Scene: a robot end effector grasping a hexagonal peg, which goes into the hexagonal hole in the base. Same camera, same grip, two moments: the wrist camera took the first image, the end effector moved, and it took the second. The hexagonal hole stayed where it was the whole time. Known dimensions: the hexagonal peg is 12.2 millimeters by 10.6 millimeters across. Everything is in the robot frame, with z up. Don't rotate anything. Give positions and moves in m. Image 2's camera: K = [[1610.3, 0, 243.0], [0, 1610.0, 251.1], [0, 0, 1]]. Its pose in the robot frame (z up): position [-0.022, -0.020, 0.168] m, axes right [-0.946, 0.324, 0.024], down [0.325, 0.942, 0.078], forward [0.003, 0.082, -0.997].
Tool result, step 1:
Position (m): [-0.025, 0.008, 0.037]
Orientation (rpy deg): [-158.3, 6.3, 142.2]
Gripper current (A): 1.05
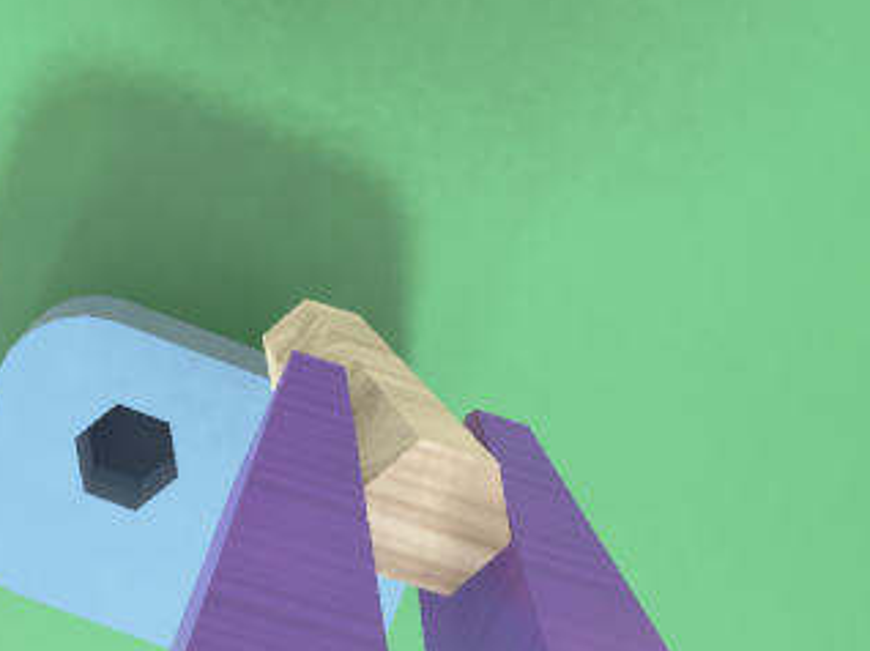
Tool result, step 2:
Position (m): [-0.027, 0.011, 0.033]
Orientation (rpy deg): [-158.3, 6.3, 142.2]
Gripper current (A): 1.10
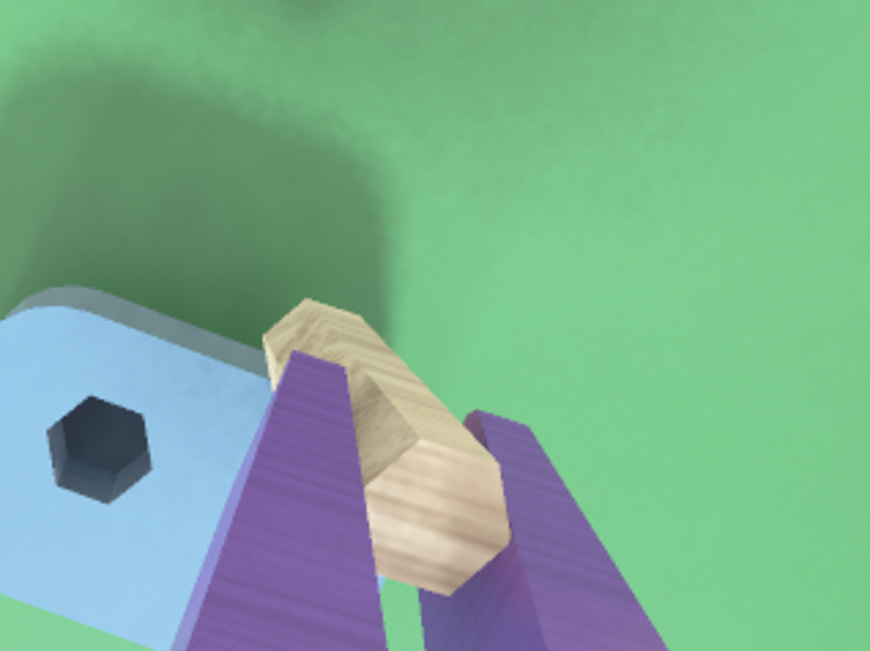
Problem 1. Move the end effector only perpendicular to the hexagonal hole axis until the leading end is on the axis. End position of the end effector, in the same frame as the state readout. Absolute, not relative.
[-0.001, 0.015, 0.033]

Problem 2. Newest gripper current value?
1.10 A

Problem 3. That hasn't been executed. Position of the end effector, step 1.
[-0.025, 0.008, 0.037]
